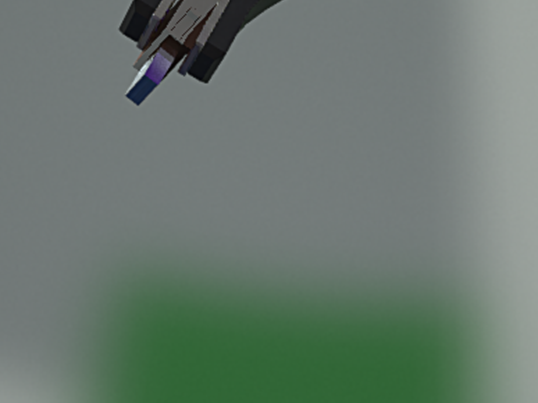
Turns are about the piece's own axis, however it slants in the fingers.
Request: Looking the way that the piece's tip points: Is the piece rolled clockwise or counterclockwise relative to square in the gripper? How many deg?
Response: 9.4° counterclockwise
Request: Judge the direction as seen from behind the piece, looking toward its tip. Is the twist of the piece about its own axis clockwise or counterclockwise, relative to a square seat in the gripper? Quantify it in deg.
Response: 9.4° counterclockwise
